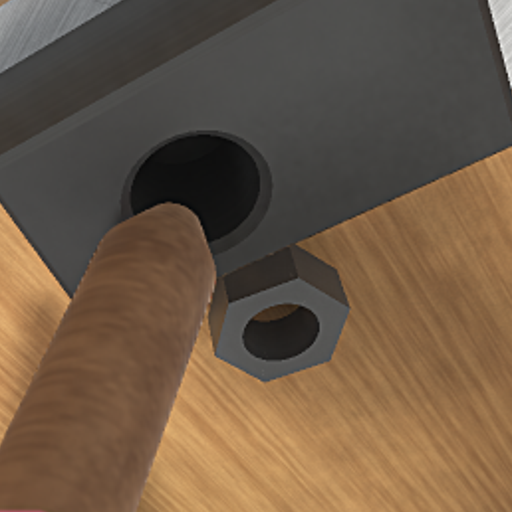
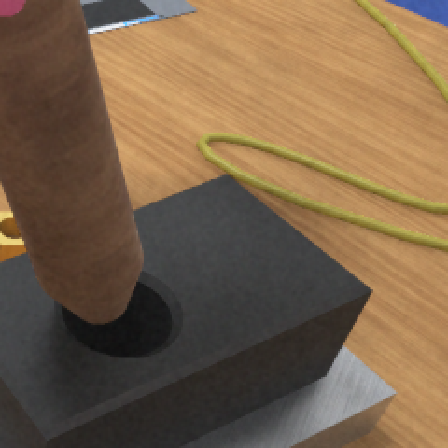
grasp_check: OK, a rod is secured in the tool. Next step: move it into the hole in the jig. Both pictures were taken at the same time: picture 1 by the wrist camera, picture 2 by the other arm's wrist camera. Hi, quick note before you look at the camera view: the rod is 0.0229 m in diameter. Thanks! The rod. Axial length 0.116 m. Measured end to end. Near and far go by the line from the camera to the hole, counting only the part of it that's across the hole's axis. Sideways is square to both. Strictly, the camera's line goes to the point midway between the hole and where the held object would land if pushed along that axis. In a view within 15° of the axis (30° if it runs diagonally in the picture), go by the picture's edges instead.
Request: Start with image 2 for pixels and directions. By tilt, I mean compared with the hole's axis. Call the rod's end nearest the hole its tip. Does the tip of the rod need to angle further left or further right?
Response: Further left
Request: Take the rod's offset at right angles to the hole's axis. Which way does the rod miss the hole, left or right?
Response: left
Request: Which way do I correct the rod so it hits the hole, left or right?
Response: right
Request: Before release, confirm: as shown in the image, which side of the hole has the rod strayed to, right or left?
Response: Left
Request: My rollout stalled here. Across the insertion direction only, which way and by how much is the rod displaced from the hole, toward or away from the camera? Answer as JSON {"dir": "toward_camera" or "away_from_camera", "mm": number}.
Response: {"dir": "toward_camera", "mm": 4.4}
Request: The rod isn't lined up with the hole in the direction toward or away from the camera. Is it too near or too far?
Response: Too near
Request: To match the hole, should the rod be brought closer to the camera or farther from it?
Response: Farther
